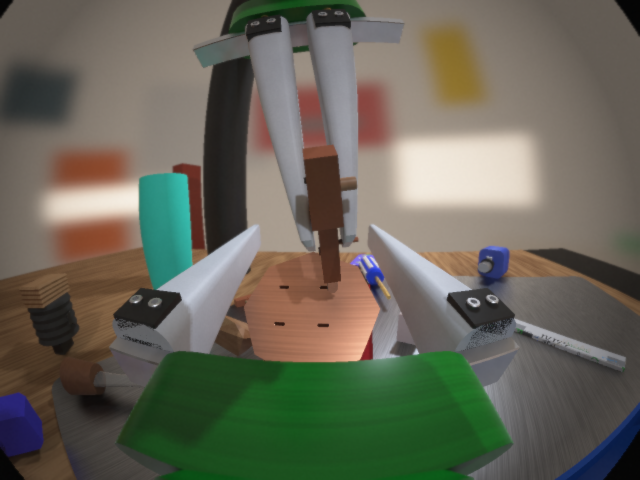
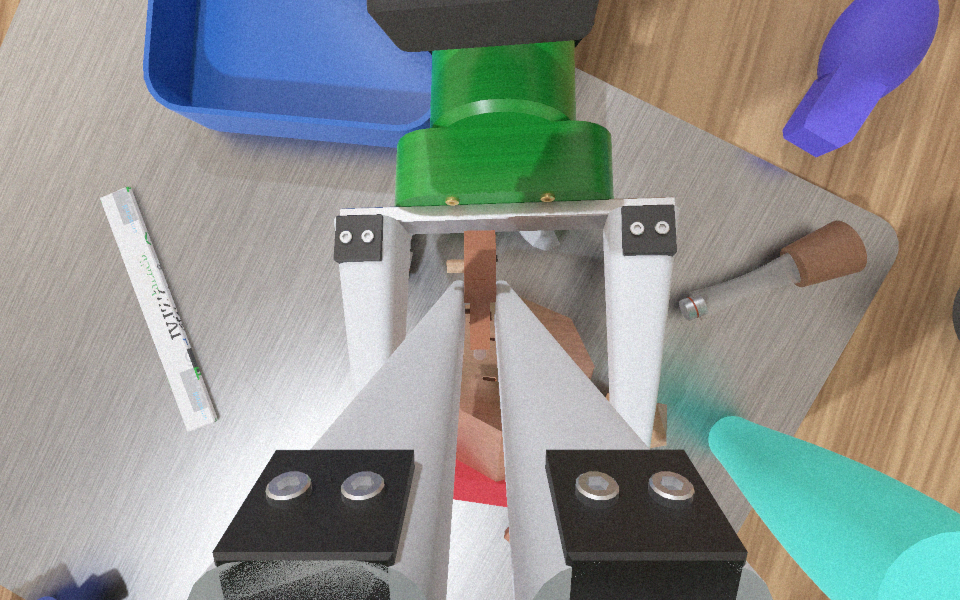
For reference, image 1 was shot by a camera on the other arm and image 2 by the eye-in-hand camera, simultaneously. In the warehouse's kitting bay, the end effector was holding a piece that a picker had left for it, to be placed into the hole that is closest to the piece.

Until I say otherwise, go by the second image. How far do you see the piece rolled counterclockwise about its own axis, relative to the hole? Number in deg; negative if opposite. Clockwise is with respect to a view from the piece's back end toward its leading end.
9
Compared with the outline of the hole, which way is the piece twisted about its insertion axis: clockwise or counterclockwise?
It's twisted counterclockwise.
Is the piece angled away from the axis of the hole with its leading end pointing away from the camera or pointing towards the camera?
away
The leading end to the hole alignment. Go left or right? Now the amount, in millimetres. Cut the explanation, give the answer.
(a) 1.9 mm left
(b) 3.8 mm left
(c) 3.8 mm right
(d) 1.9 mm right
c
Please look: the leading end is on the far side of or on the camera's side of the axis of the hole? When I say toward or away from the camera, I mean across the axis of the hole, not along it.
far side
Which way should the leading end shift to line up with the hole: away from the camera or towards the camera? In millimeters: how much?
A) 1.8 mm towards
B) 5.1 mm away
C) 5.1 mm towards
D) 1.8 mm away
C
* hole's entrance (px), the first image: (324, 287)
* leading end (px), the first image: (333, 292)
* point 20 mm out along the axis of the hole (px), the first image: (320, 265)
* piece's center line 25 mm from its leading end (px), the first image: (329, 256)
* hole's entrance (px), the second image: (489, 378)
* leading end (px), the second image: (479, 359)
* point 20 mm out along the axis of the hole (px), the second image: (491, 345)
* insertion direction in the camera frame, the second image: [-0.02, 0.67, 0.74]
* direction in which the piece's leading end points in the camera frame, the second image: [0.00, 0.58, 0.82]
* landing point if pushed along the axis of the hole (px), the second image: (479, 366)
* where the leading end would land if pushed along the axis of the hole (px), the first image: (333, 296)
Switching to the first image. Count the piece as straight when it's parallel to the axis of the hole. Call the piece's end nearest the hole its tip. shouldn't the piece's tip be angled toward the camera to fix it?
no
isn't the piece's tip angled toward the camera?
yes
